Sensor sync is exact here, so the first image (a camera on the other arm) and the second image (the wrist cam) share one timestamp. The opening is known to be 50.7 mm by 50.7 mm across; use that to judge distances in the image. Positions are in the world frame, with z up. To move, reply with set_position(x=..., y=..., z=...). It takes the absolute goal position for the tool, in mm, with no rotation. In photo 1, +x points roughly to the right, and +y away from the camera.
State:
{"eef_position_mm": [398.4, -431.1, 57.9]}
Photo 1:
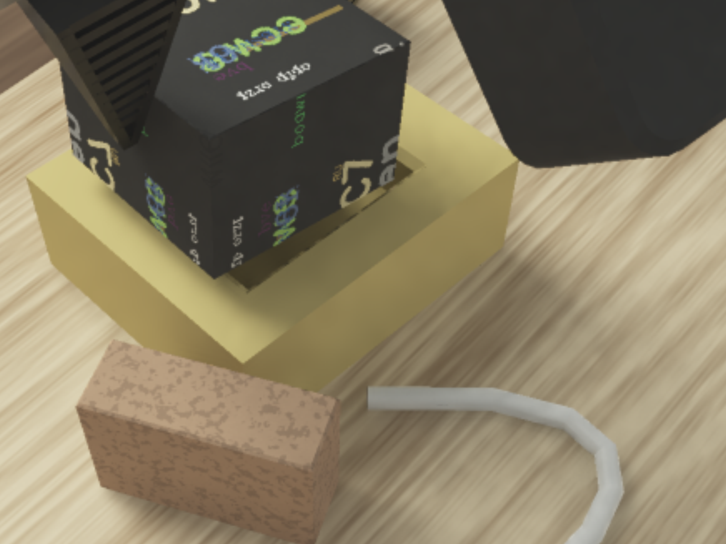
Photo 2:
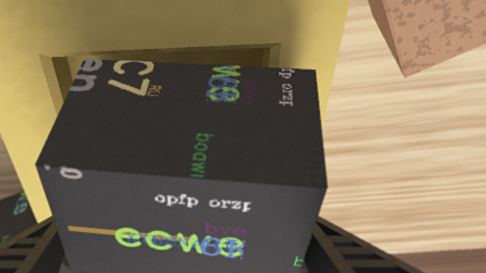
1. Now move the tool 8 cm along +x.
set_position(x=478.4, y=-431.1, z=57.9)
